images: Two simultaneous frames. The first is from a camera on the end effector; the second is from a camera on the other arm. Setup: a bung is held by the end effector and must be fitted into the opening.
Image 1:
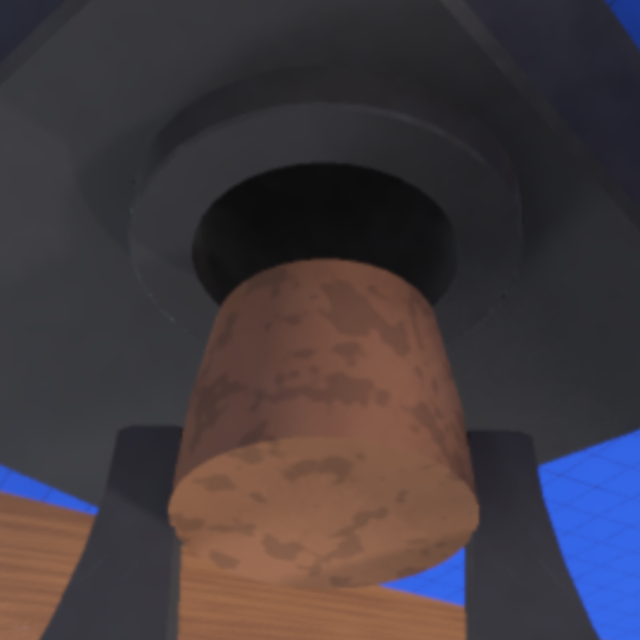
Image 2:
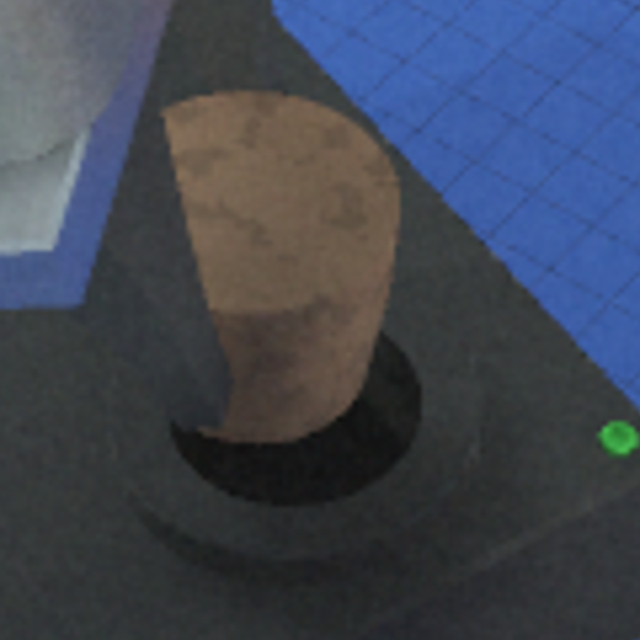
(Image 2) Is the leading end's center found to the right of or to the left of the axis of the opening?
Left
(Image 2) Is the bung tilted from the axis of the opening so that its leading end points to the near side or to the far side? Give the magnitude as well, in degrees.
Far side, 1°
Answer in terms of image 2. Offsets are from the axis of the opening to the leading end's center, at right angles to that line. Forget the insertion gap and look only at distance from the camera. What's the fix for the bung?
Move it toward the camera.
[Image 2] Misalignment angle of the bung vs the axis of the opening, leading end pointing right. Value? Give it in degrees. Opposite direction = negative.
-3
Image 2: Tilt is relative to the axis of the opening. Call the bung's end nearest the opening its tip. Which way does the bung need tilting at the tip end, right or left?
Right
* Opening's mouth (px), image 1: (325, 262)
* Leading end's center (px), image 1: (326, 337)
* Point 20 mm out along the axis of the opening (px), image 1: (322, 421)
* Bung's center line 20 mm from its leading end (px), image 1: (323, 499)
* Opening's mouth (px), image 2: (294, 403)
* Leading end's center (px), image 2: (257, 356)
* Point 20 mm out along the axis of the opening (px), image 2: (282, 272)
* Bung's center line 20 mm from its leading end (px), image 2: (250, 217)
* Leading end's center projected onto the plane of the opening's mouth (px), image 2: (262, 402)
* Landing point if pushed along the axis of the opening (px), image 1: (327, 284)
